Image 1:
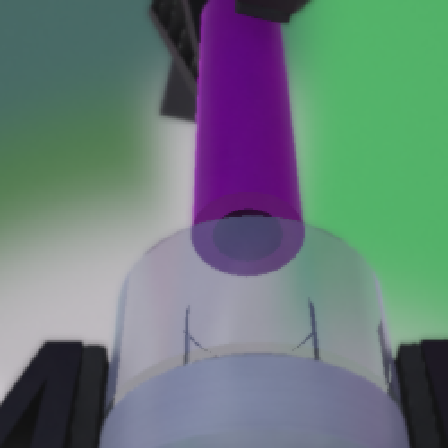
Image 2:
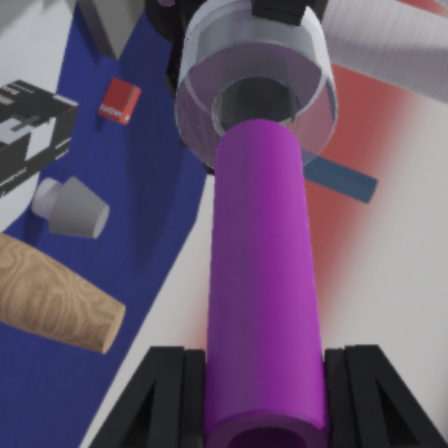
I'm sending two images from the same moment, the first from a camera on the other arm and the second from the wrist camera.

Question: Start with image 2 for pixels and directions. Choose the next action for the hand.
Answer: It's lined up and straight, so guide it straight in.
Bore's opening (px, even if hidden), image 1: (250, 313)
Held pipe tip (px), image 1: (247, 235)
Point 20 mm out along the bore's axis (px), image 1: (246, 184)
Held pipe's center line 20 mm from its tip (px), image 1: (244, 128)
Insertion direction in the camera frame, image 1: [0.00, 0.57, -0.82]
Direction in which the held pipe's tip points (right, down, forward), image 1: [0.00, 0.57, -0.82]
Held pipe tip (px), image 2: (258, 155)
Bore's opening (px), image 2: (256, 114)
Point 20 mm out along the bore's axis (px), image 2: (258, 191)
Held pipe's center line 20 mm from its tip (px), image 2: (261, 248)
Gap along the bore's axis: 11.4 mm
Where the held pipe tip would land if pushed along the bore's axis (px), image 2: (257, 114)
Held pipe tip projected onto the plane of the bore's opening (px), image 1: (250, 314)
